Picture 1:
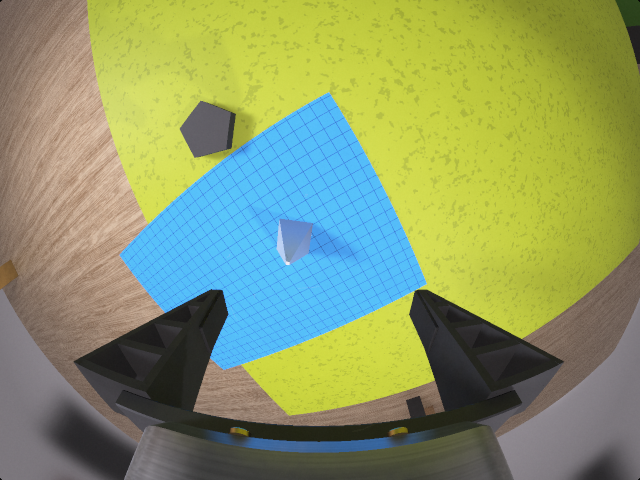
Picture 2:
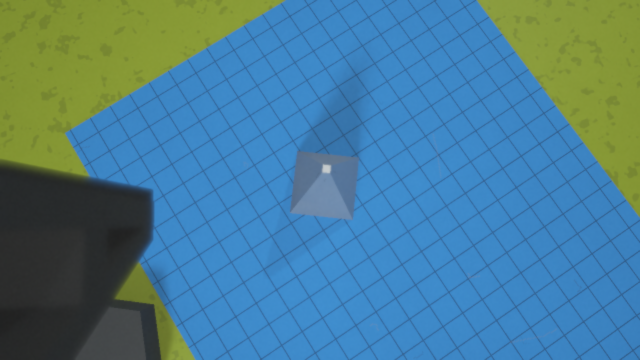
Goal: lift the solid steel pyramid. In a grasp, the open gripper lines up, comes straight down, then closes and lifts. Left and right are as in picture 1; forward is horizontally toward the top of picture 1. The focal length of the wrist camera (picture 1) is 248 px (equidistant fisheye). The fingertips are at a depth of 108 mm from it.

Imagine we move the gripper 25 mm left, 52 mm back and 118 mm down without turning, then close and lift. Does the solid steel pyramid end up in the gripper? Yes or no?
No
